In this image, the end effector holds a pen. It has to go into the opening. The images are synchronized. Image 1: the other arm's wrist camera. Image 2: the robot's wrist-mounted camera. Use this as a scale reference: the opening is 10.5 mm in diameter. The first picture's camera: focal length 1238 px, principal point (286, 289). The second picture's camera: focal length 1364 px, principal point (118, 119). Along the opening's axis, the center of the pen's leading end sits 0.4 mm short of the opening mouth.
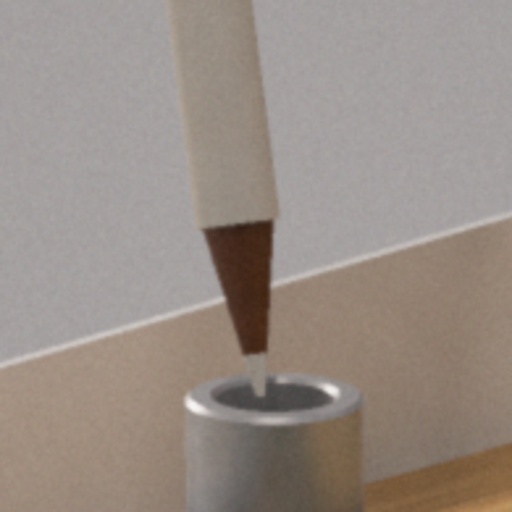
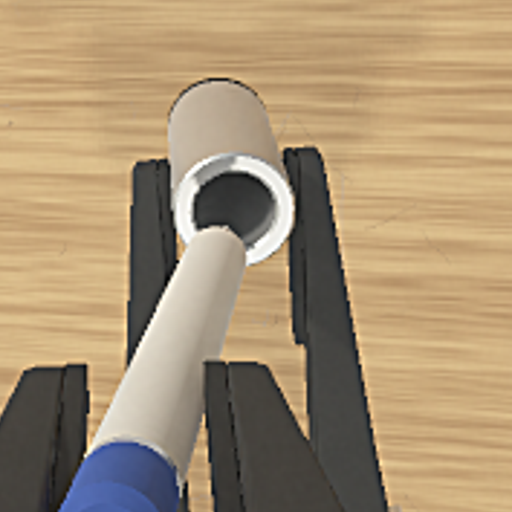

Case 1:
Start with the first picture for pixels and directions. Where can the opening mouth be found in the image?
(274, 393)

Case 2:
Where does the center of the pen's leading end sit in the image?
(260, 396)

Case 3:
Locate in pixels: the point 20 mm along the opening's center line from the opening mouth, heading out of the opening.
(275, 164)

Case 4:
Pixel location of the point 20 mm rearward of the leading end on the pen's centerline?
(230, 163)

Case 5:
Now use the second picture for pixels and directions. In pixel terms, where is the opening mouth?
(234, 211)

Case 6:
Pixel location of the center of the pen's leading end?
(226, 229)

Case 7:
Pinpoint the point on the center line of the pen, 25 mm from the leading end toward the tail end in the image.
(207, 279)

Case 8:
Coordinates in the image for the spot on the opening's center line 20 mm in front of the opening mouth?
(245, 270)

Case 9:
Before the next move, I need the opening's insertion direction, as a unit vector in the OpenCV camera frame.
[0.02, -0.27, 0.96]

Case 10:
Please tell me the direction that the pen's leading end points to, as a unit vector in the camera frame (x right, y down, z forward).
[0.16, -0.14, 0.98]

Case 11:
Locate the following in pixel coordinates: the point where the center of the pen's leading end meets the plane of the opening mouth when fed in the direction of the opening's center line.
(226, 228)

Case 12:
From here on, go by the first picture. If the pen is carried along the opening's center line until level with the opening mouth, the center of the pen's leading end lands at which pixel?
(260, 400)

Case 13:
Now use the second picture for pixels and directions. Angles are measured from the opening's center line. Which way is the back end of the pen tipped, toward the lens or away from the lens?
Toward the lens

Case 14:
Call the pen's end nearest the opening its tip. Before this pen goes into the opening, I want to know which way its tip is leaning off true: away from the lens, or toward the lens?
Away from the lens

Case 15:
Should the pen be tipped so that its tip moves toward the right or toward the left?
Its tip should move toward the left.

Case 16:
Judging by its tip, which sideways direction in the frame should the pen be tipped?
Left

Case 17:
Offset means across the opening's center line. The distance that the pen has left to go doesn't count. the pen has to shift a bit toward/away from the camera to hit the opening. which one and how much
toward, 2.1 mm

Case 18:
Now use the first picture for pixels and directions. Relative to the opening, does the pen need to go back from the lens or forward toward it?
Back from the lens, 2.2 mm.

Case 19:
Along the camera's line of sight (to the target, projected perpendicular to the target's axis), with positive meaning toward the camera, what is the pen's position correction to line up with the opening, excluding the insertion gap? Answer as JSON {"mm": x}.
{"mm": -2.2}
